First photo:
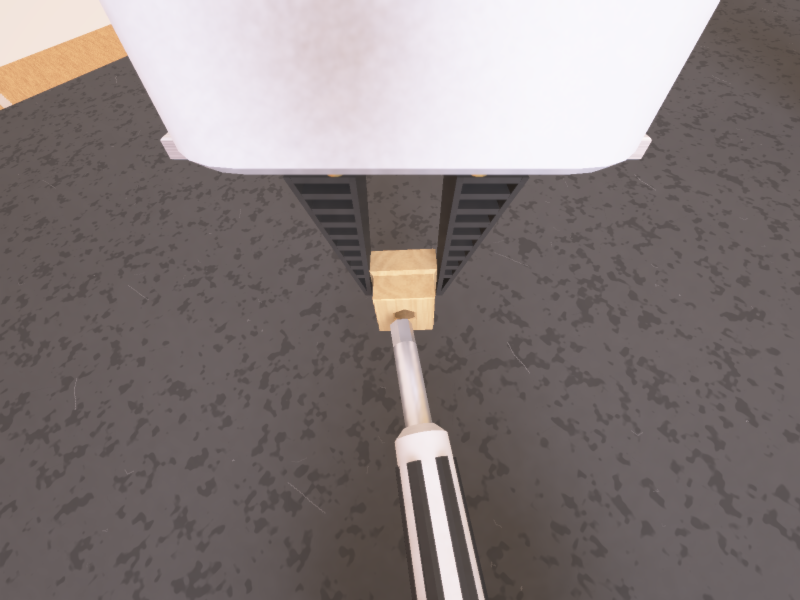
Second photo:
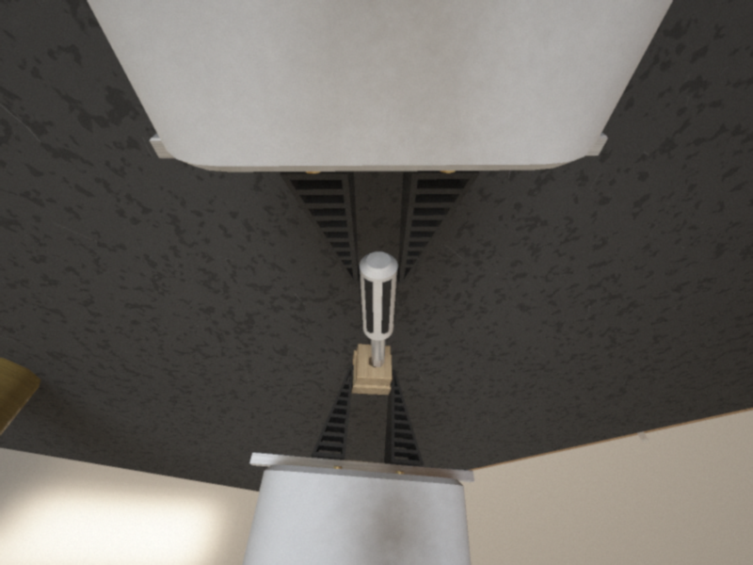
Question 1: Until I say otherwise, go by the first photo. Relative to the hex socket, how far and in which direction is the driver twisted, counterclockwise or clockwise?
It's twisted 18.5° counterclockwise.

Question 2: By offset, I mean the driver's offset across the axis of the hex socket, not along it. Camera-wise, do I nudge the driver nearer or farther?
farther

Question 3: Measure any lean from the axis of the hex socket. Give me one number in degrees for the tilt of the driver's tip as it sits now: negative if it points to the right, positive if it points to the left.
+8.4°

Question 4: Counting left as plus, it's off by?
1.7 mm

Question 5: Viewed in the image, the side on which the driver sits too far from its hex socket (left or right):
Left

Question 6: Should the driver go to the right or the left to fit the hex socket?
It should go to the right.
